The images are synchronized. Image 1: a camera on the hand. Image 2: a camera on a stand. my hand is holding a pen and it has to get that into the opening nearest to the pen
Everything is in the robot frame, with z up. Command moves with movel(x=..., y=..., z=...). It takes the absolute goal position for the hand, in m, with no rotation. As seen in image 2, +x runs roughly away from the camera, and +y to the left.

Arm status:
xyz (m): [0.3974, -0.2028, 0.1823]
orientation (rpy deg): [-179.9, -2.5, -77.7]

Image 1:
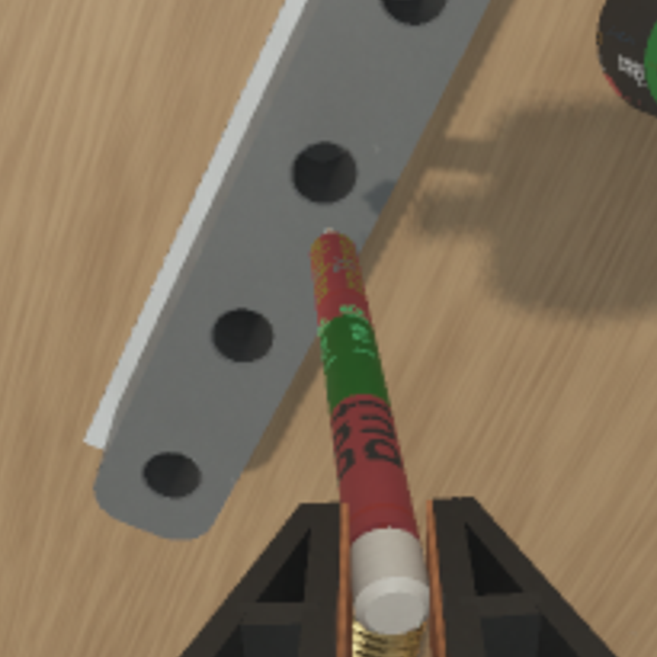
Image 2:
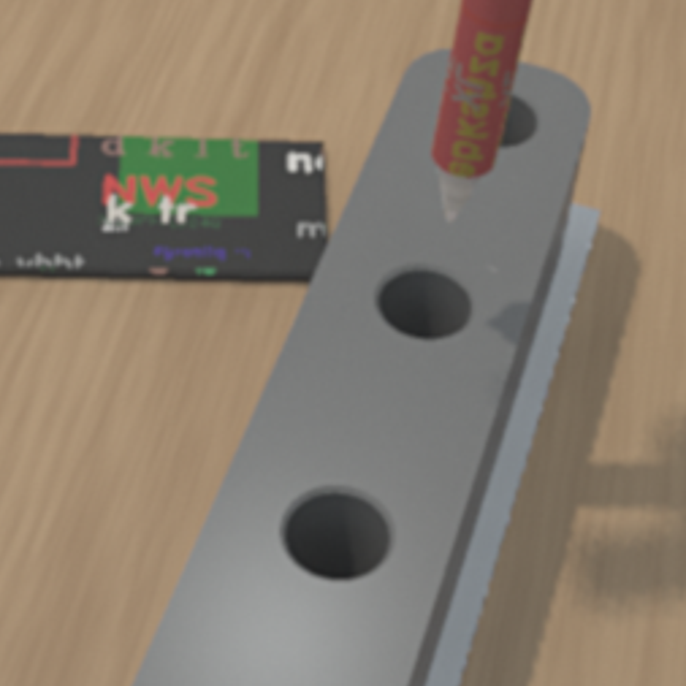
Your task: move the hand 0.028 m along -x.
movel(x=0.3694, y=-0.2028, z=0.1823)

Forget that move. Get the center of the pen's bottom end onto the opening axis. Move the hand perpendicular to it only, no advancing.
movel(x=0.4007, y=-0.2018, z=0.1823)
